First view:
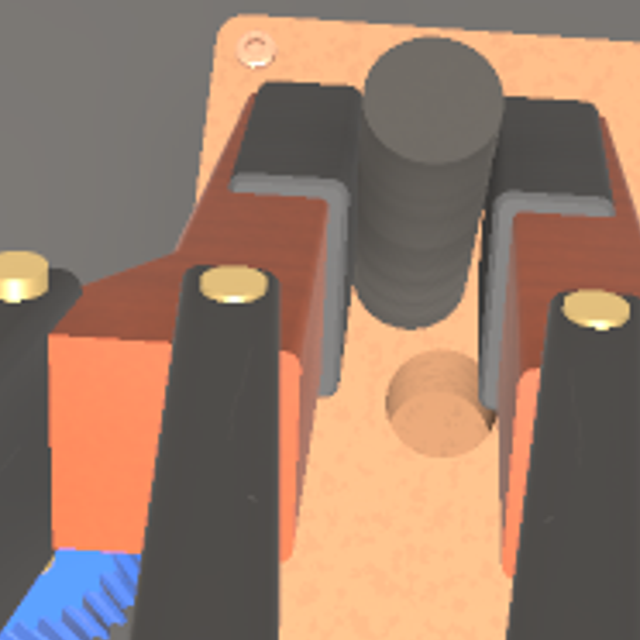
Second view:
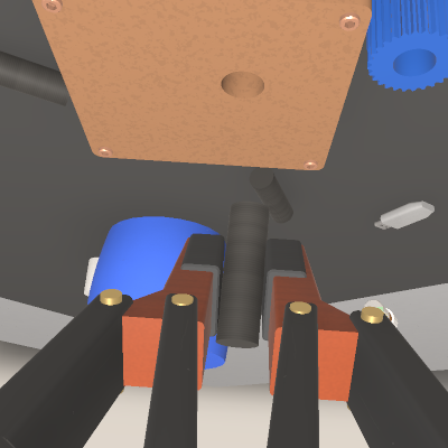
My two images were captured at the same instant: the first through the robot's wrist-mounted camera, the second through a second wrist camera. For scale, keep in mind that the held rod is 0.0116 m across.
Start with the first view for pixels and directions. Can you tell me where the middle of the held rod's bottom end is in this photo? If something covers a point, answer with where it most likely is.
[409, 275]
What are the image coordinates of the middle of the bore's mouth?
[441, 403]
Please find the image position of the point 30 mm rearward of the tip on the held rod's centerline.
[426, 149]
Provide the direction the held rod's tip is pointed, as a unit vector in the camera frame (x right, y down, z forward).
[-0.04, 0.42, 0.90]
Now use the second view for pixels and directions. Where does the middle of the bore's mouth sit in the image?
[242, 85]
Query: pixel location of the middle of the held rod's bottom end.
[249, 209]
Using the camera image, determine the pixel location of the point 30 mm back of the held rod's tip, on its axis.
[240, 308]
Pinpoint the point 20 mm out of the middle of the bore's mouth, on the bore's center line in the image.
[239, 139]
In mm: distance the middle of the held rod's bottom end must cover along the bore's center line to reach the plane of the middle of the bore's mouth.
42.6 mm
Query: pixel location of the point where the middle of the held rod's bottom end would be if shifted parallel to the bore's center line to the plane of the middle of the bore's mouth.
[257, 88]
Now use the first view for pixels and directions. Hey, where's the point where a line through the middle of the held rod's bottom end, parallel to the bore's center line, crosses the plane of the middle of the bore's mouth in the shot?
[405, 392]
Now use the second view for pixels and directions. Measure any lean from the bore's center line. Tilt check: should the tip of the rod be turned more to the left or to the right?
left
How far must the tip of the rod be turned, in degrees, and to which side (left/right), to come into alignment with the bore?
2 degrees, left
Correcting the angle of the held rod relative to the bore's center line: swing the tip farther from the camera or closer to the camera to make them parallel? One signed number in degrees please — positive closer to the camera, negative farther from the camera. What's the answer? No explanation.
-2
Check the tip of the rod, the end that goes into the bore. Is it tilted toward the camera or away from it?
Toward the camera
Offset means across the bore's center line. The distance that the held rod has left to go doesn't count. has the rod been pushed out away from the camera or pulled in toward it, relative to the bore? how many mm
pushed out away from the camera, 1.0 mm
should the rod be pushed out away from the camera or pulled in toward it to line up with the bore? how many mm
pulled in toward the camera, 1.0 mm
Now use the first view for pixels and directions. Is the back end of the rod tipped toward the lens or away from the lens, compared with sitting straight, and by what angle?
Away from the lens, 2°
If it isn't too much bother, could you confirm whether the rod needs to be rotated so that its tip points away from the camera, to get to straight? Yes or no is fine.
Yes
